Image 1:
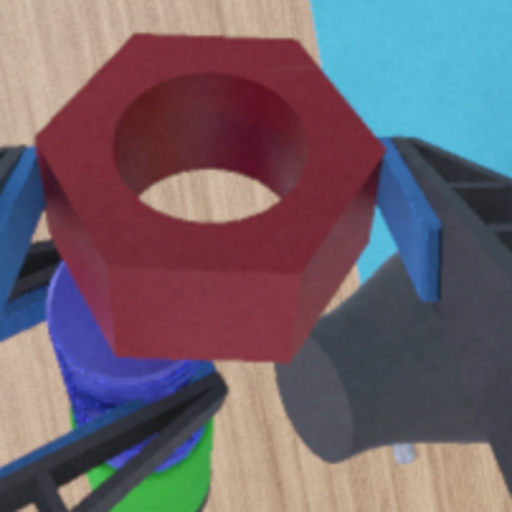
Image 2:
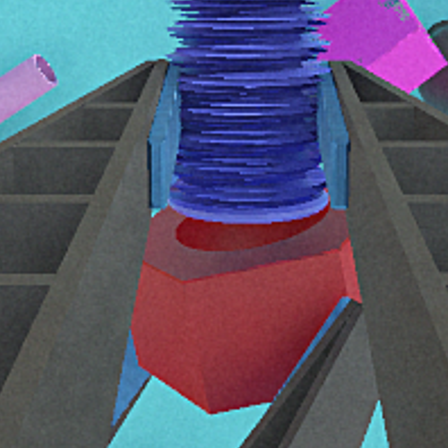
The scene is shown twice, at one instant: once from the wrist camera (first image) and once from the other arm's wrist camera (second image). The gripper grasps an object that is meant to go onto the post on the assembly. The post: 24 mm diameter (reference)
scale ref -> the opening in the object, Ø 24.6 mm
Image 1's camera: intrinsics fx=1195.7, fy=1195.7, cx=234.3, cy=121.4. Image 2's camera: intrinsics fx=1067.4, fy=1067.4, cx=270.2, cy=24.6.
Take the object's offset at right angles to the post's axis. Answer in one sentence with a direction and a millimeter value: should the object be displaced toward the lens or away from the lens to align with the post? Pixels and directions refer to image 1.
It should be displaced 6.6 mm toward the lens.

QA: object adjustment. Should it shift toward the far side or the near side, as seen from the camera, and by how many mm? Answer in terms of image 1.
Near side, 6.6 mm

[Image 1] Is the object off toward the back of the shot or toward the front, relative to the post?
Toward the back

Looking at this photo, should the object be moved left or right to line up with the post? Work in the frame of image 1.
It should be moved left.

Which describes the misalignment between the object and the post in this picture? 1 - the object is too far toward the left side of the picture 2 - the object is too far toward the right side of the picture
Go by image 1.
2

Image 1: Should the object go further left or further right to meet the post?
left

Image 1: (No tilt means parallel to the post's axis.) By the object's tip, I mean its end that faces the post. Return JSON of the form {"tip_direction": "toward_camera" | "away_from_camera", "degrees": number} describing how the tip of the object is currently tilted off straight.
{"tip_direction": "toward_camera", "degrees": 12}

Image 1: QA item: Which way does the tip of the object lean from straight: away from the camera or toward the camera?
The tip leans 12° toward the camera.
